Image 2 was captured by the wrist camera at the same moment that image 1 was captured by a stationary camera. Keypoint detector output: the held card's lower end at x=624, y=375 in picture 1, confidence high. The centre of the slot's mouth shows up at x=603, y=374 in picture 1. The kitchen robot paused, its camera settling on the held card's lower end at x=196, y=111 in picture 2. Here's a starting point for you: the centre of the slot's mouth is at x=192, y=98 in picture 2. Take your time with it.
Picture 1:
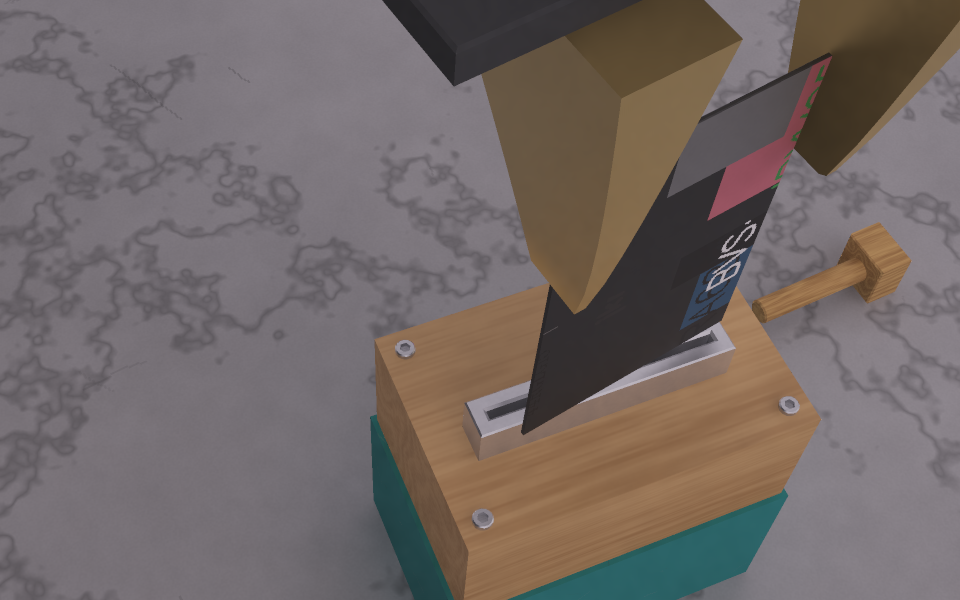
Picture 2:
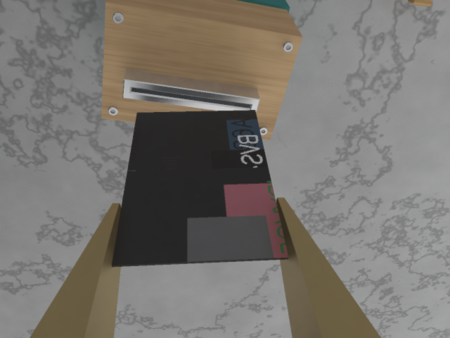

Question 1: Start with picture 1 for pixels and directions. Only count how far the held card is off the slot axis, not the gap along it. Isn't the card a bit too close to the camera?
Yes

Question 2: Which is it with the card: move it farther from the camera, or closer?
Move it farther from the camera, 2 mm.

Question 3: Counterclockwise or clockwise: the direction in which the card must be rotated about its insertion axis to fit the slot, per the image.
clockwise

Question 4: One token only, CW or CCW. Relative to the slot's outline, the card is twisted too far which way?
CCW

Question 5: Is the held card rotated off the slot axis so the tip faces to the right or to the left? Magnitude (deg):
1.2 degrees left

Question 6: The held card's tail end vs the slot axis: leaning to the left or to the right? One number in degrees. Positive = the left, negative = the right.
-1.2

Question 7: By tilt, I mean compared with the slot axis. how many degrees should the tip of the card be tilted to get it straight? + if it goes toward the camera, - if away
+1.7°

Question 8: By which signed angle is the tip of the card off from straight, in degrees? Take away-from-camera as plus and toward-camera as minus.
+1.7°

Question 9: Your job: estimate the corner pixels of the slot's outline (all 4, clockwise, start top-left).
x=487, y=409, x=709, y=332, x=713, y=340, x=491, y=417

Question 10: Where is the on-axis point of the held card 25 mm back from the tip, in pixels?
x=643, y=314

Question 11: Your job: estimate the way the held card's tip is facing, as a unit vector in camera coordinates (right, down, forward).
[-0.06, 0.53, 0.84]

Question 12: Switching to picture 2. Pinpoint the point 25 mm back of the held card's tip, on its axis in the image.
x=197, y=144

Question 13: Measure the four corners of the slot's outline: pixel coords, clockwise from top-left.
x=132, y=88, x=250, y=105, x=249, y=108, x=131, y=92

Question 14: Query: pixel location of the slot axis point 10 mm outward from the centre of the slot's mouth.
x=192, y=109

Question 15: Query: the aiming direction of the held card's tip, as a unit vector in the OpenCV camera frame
[-0.07, -0.64, 0.77]

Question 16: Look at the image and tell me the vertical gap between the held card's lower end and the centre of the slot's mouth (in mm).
4

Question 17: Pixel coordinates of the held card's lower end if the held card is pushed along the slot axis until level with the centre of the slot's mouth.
x=196, y=107

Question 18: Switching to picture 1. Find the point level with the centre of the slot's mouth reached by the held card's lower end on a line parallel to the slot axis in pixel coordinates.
x=621, y=384
